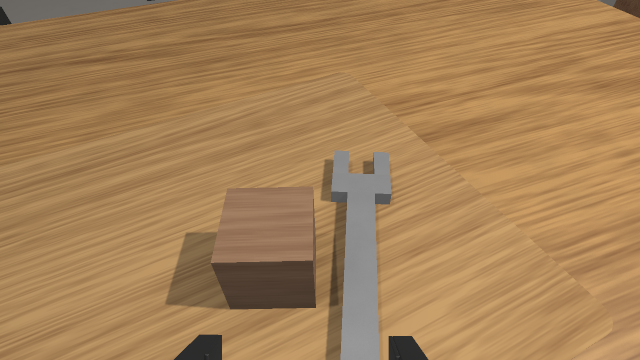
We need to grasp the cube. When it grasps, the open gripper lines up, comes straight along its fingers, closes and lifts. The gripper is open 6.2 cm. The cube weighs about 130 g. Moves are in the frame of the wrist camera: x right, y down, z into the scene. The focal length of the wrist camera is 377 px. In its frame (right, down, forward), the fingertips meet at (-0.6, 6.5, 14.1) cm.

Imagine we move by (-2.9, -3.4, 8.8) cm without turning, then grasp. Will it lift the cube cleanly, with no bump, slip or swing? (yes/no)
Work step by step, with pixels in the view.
Open fingertips: (211, 230) and (313, 229)
Their height above the table: 6.6 cm
Way in: clear.
Between the pads: nothing. They close 0.2 cm short of it.
Answer: no

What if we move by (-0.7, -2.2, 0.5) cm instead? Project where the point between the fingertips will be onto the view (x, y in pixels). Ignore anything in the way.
(287, 291)

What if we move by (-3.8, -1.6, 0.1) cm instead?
(204, 309)

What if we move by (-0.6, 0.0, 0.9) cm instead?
(291, 342)

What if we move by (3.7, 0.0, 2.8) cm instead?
(389, 324)

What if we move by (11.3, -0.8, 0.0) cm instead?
(606, 331)

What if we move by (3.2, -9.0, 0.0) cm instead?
(389, 111)

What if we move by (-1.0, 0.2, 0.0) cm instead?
(279, 357)

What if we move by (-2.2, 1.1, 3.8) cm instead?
(262, 339)
